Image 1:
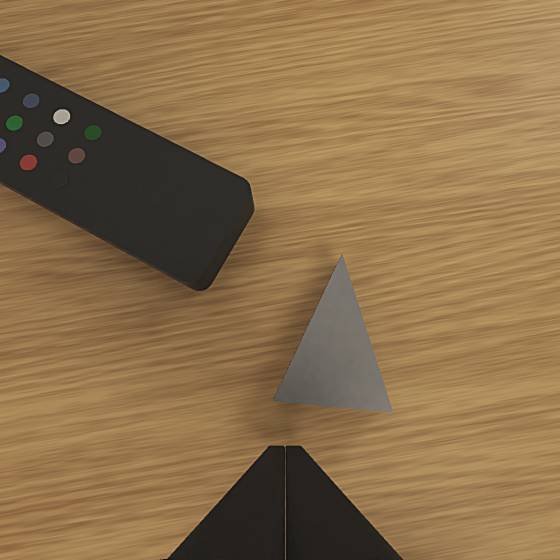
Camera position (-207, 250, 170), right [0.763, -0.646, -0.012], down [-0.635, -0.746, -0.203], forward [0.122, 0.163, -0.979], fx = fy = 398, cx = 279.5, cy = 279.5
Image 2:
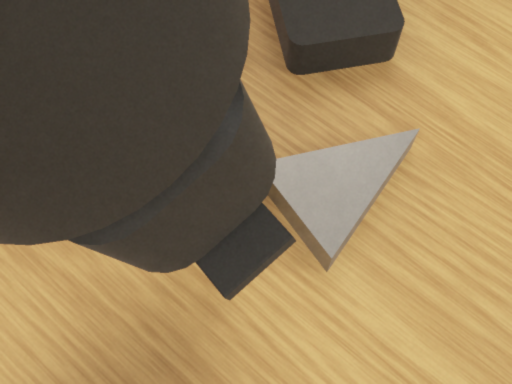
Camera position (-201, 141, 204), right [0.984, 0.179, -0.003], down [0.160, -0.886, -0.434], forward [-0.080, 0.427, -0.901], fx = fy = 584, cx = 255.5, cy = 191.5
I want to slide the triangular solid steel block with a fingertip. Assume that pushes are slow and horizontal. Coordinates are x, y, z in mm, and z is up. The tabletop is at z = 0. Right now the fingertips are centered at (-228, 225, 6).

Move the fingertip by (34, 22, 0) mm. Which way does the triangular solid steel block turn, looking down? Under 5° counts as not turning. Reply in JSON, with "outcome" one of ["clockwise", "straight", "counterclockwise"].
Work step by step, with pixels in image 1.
The push goes from (285, 449) to (314, 348).
In image 1, it goes mostly up.
The center of mass is at (333, 353).
The push's line passes left of the center of mass.
Pushing up, left of the center of mass, turns it clockwise.
Answer: {"outcome": "clockwise"}
